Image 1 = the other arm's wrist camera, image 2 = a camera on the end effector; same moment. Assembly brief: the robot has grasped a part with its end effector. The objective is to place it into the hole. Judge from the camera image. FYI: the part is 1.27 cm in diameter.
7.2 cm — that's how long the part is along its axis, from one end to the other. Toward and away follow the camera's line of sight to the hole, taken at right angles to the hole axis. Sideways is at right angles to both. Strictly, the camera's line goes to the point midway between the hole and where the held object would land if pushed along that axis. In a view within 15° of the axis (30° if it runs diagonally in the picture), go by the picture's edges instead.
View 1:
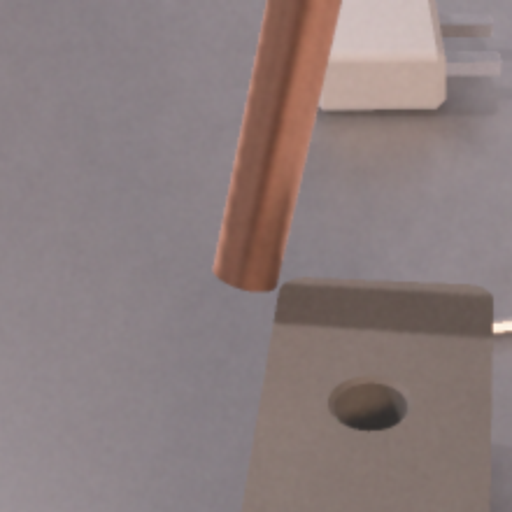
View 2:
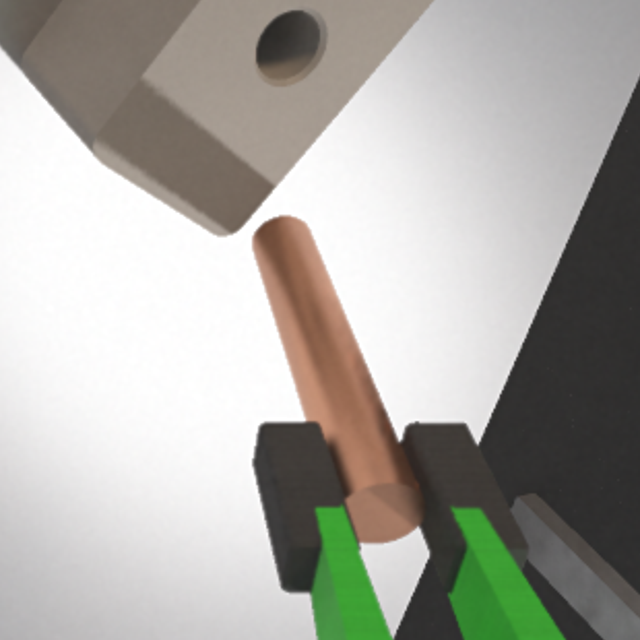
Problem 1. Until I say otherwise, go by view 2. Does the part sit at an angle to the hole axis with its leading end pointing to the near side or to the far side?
far side

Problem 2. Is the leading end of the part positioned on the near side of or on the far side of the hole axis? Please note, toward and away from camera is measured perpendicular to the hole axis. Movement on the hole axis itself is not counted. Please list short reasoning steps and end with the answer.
View 2: leading end at (281, 240), hole at (290, 47)
View 1: leading end at (245, 276), hole at (370, 402)
Let g be the gap along the axis, d the offset away from view 2's camera, and s the offset downward in view 2
s ≈ 29.8 mm
In view 2 it looks 21.0 mm out along the axis: 0.64 g + 0.76 d - 0.09 s = 21.0
In view 1 it looks -23.3 mm across the axis (right is positive): -0.99 d + 0.12 s = -23.3
Solving: g = 4.8 mm, d = 27.1 mm
Answer: far side

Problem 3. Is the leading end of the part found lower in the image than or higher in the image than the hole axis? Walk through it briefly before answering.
Leading end at (281, 240), hole at (290, 47)
Gap along the axis ≈ 4.9 mm
Pushed straight in, it lands at (269, 229)
Its miss has a component of 154.2 px toward the bottom of the picture
Scale that way ≈ 5.17 px/mm
Offset = 154.2 / 5.17 = 29.8 mm
Answer: lower

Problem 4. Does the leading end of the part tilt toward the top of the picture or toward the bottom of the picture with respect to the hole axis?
up

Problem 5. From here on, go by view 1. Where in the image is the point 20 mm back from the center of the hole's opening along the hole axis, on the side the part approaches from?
(366, 315)

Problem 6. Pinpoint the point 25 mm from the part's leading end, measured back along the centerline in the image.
(271, 154)

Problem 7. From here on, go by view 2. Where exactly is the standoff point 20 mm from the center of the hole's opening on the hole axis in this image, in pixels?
(353, 88)

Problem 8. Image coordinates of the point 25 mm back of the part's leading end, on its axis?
(308, 314)

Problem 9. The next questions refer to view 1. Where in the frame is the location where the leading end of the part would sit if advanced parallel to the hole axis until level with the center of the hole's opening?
(247, 297)

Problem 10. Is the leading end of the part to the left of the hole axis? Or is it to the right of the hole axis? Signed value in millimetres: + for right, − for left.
-21.6

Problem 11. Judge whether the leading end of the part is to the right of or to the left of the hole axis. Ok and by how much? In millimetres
left, 21.6 mm
